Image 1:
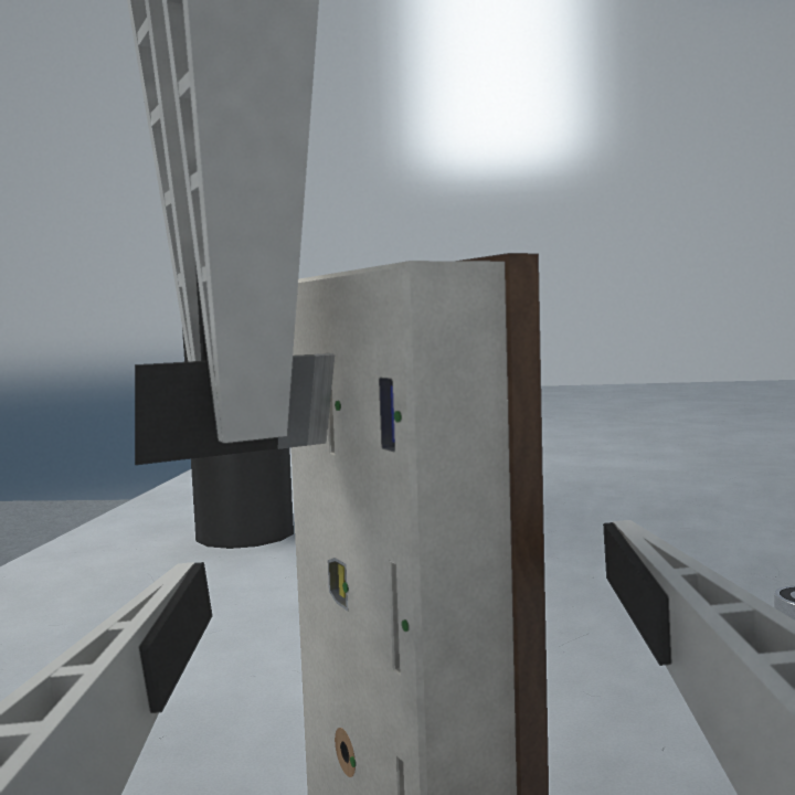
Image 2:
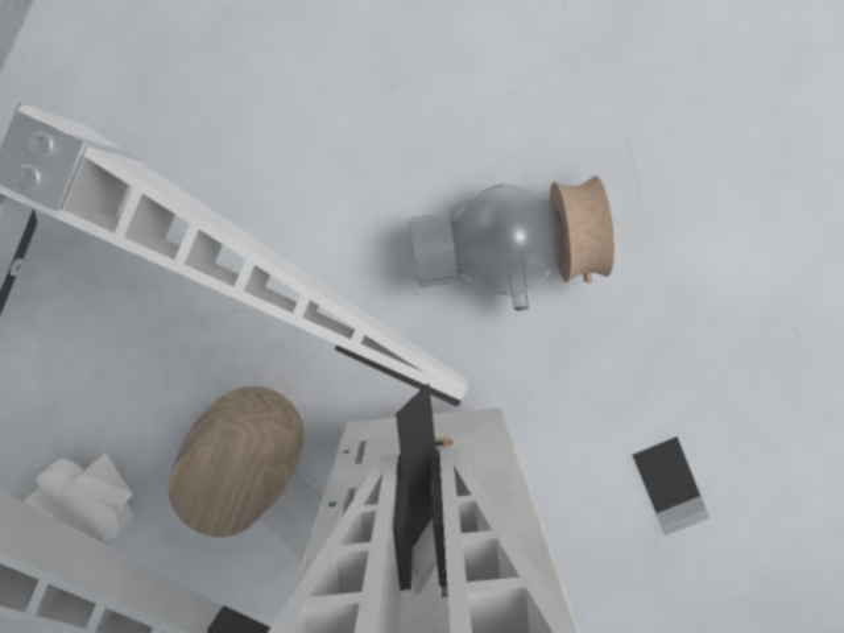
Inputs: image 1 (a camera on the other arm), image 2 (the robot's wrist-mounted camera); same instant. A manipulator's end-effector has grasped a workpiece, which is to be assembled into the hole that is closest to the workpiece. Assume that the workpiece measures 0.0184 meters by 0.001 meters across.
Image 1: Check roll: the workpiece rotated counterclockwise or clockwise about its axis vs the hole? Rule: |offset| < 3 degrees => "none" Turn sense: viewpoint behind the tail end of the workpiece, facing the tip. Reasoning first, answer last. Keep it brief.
Across its tip, its midline runs from (325, 442) to (333, 354)
Matched to the hole, that would run from (331, 446) to (327, 351)
So it's rolled about 18° clockwise
=> clockwise
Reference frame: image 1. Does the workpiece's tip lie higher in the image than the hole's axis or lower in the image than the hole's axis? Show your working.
Tip at (329, 399), hole at (329, 404)
Gap along the axis ≈ 1.2 mm
Pushed straight in, it lands at (335, 398)
Its miss has a component of 4.9 px up in the image
Scale that way ≈ 5.14 px/mm
Offset = 4.9 / 5.14 = 1.0 mm
=> higher
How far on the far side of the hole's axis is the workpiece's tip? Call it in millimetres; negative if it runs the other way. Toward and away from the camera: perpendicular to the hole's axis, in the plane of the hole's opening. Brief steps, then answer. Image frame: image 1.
Image 1: tip at (329, 399), hole at (329, 404)
Image 2: tip at (432, 568), hole at (444, 569)
Let g be the gap along the axis, d the offset away from image 1's camera, and s the offset downward in image 1
s ≈ -1.0 mm
In image 1 it looks 0.0 mm out along the axis: 0.91 g + 0.41 d = 0.0
In image 2 it looks -2.5 mm across the axis (right is positive): 1.0 d - 0.08 s = -2.5
Solving: g = 1.2 mm, d = -2.6 mm
=> -2.6
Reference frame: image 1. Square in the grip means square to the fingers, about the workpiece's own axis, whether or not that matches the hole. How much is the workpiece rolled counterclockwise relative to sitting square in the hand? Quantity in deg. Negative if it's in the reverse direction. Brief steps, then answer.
Across its tip, its midline runs from (325, 442) to (333, 354)
Square in the fingers, that would run from (331, 446) to (327, 351)
So it's rolled about 18° clockwise
=> -18
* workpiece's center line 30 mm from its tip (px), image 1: (171, 412)
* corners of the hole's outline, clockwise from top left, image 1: (325, 354), (329, 354), (334, 453), (329, 452)
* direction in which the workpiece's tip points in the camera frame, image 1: [0.86, -0.07, 0.50]
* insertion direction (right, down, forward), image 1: [0.86, -0.07, 0.50]
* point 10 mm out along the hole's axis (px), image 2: (439, 524)
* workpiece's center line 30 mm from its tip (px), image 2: (416, 427)
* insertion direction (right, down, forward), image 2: [0.10, 0.98, 0.18]
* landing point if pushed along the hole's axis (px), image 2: (432, 574)
